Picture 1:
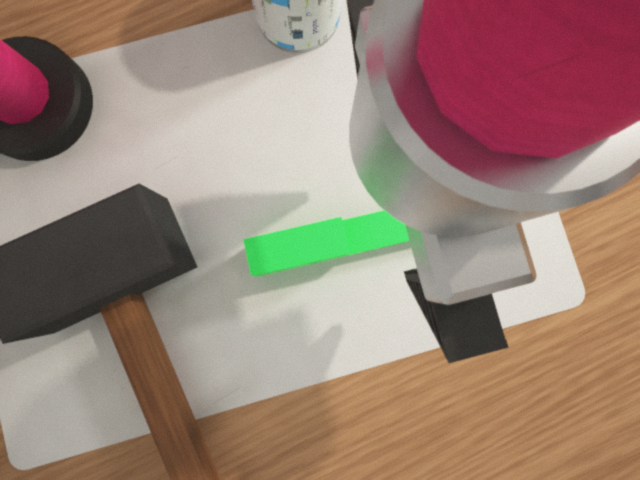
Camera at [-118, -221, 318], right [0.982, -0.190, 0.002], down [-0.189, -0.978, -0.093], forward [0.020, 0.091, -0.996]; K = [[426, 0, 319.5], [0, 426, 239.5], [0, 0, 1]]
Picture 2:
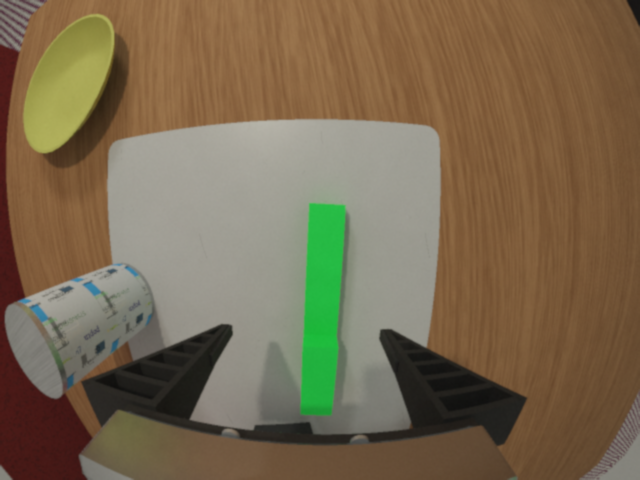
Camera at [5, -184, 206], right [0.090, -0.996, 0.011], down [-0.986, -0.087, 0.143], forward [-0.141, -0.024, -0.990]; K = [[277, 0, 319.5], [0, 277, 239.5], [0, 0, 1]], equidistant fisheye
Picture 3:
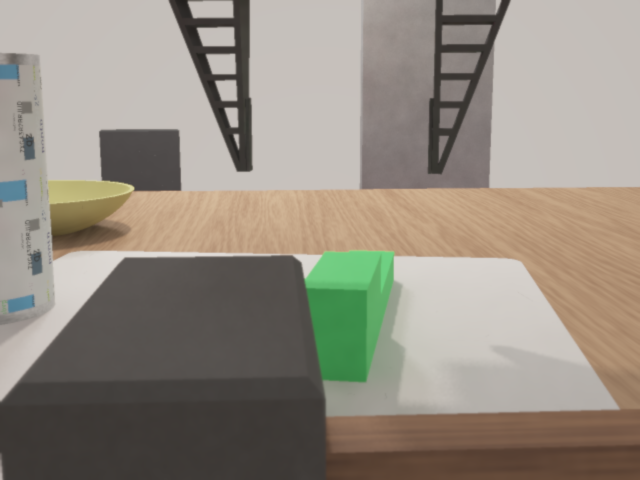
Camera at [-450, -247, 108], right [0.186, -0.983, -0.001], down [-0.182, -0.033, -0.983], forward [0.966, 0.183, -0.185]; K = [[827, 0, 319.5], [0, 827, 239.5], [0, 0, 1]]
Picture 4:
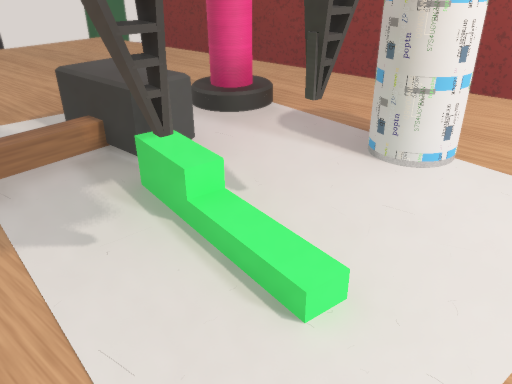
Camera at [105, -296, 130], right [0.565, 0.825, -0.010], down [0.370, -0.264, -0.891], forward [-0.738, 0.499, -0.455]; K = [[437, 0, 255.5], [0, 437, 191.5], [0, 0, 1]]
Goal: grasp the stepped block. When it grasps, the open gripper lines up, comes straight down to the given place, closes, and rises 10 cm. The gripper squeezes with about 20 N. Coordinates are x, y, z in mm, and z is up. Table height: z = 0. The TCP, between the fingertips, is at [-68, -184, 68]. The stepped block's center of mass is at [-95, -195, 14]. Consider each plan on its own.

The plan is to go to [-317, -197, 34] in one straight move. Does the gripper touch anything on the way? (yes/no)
yes

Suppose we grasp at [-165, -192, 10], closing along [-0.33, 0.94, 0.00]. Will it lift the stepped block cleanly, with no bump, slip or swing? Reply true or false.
false

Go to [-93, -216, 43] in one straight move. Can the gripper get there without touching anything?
Yes

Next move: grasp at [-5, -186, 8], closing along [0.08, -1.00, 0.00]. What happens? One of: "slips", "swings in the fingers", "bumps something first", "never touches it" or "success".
success

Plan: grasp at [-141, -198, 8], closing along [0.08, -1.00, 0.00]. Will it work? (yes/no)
yes

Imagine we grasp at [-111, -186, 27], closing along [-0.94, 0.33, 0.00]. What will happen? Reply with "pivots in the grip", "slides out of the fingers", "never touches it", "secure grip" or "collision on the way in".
slides out of the fingers

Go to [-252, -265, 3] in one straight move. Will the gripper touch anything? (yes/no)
yes

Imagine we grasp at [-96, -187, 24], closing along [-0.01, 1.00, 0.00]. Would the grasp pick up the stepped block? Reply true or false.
true

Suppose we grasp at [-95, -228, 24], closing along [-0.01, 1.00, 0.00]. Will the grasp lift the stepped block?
No

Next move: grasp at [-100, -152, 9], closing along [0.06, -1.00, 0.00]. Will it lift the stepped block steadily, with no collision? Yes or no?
No
